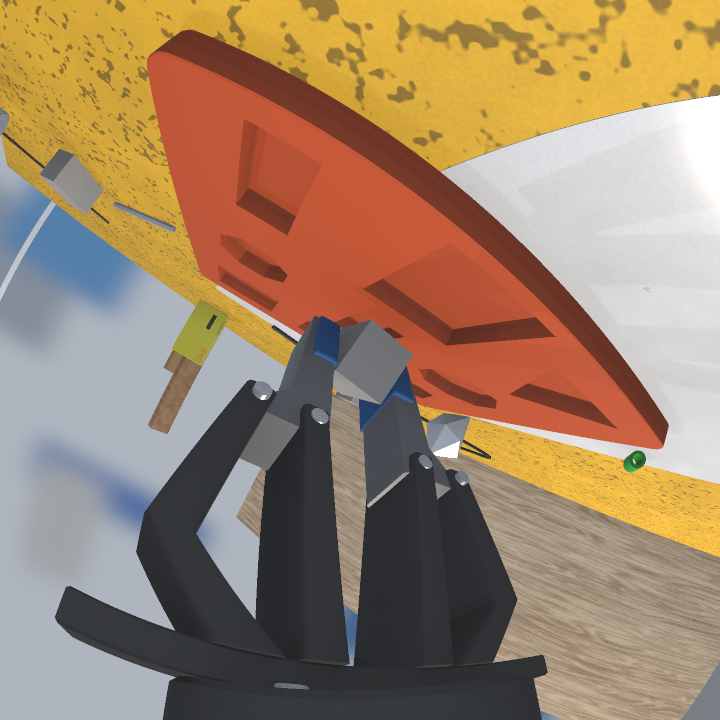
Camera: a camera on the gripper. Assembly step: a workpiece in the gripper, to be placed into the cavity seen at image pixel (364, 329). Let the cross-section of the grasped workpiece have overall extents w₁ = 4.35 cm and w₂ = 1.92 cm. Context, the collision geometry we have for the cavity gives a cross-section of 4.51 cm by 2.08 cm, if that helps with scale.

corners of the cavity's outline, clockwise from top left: [333, 322], [363, 310], [404, 337], [365, 342]
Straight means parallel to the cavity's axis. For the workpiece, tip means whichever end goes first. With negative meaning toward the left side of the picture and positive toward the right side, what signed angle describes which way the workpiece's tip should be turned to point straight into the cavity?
-7°
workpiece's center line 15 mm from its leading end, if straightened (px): [350, 374]
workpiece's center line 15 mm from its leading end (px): [347, 372]
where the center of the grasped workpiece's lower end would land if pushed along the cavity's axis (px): [381, 318]
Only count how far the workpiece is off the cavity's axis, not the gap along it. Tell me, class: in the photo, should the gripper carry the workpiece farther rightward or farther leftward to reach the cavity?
It should carry it farther leftward.
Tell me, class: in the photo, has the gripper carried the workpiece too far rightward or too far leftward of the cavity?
It has carried it too far rightward.
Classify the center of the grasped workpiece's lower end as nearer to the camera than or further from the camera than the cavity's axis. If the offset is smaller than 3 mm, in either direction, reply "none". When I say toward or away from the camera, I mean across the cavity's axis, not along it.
nearer
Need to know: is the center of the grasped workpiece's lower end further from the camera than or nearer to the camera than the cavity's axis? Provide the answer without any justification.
nearer
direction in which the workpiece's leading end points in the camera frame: [0.56, -0.80, 0.21]
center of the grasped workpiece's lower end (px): [368, 341]
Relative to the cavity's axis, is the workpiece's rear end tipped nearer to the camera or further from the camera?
nearer
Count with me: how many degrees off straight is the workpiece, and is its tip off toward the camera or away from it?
2 degrees, away from the camera.
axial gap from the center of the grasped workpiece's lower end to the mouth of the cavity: 10.6 mm
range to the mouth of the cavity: 16.7 cm
